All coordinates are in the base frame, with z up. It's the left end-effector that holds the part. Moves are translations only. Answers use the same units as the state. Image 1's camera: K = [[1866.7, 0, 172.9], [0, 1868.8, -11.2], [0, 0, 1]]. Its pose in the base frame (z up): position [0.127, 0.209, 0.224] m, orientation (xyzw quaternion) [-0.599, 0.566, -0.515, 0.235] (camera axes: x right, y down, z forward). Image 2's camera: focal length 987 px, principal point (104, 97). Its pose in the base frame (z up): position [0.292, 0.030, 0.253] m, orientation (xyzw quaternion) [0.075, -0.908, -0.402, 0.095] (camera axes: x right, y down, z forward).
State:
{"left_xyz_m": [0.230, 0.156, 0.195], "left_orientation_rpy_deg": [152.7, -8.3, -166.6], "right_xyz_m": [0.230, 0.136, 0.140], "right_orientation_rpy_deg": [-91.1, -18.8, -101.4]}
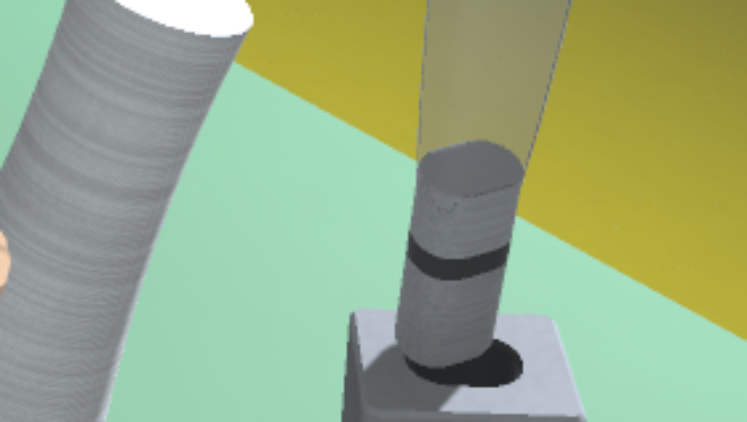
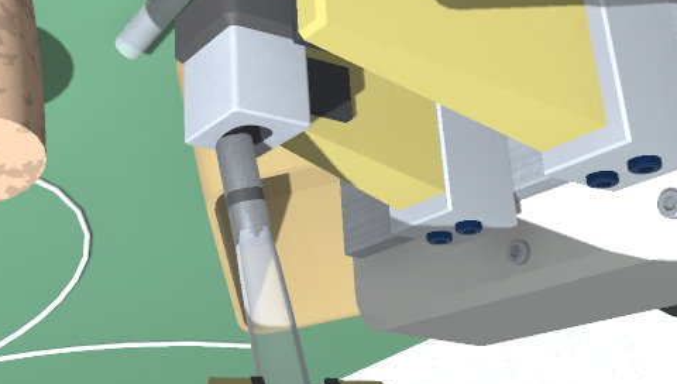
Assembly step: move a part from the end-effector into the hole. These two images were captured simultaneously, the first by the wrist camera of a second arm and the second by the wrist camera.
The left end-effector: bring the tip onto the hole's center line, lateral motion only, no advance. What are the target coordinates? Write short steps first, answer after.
Now at [0.230, 0.156, 0.195]
Move by [-0.002, -0.001, 0.000]
x: 0.230 - 0.002 = 0.228
y: 0.156 - 0.001 = 0.155
z: 0.195 + 0.000 = 0.195
Final answer: [0.228, 0.155, 0.195]
